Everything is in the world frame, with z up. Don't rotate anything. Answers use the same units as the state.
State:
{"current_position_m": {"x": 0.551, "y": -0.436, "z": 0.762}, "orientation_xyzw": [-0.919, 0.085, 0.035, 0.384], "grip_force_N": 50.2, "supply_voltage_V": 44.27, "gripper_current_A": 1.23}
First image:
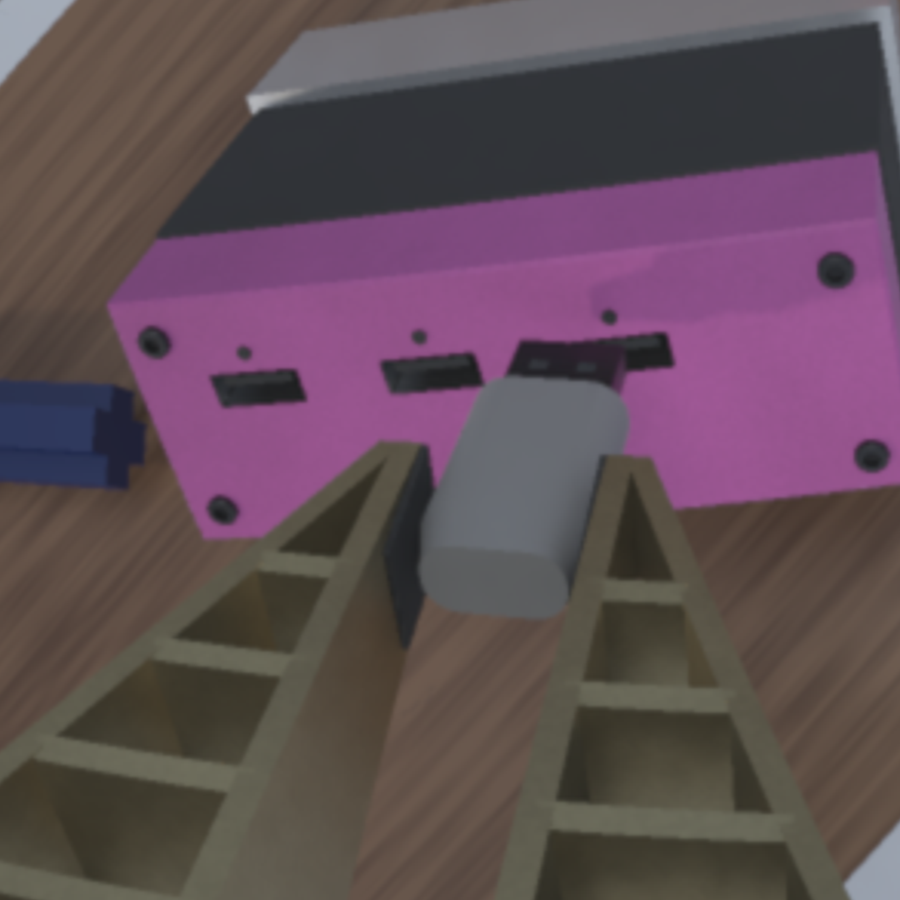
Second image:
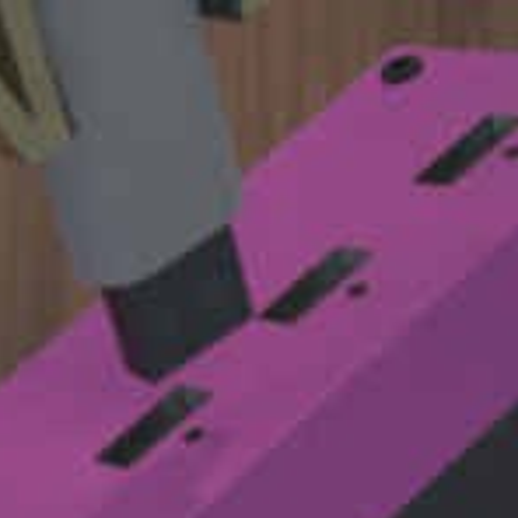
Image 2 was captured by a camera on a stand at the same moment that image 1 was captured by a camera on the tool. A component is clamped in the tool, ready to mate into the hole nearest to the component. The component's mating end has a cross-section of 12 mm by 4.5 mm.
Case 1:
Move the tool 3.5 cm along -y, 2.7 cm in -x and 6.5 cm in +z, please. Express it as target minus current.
{"x": -0.027, "y": -0.035, "z": 0.065}
